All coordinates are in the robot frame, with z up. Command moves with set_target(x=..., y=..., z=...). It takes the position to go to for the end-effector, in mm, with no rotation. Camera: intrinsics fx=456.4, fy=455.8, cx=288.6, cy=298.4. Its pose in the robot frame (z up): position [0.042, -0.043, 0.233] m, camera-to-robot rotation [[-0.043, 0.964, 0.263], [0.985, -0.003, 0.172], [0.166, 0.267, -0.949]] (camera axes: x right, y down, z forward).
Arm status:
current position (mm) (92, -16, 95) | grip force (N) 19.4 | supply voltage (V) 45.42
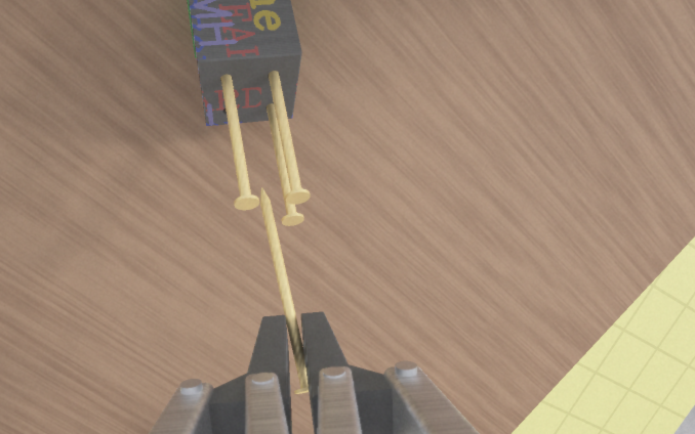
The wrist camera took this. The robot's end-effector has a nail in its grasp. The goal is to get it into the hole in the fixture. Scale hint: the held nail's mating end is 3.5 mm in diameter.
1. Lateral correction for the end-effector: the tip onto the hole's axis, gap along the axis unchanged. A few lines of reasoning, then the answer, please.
Now at (92, -16, 95)
Move by (2, -7, -1)
x: 92 + 2 = 94
y: -16 - 7 = -23
z: 95 - 1 = 94
Final answer: set_target(x=94, y=-23, z=94)
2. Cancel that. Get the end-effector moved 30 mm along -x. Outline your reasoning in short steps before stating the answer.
Now at (92, -16, 95)
Move by (-30, 0, 0)
x: 92 - 30 = 62
y: -16 + 0 = -16
z: 95 + 0 = 95
Final answer: set_target(x=62, y=-16, z=95)
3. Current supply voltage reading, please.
45.42 V
